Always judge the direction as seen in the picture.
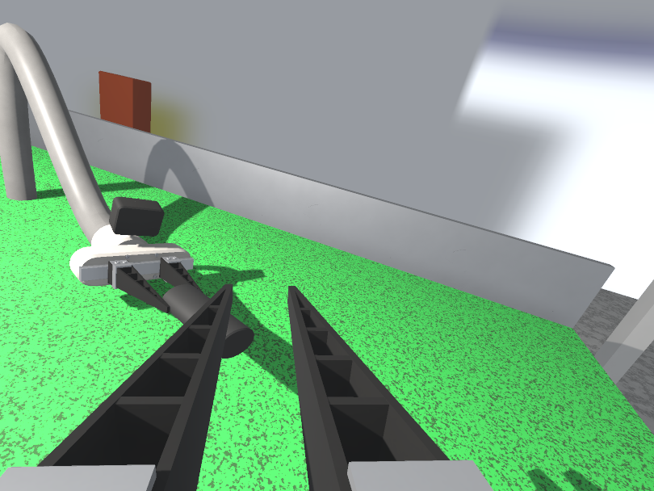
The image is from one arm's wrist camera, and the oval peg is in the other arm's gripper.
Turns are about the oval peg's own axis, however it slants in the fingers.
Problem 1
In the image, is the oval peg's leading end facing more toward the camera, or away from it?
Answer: toward
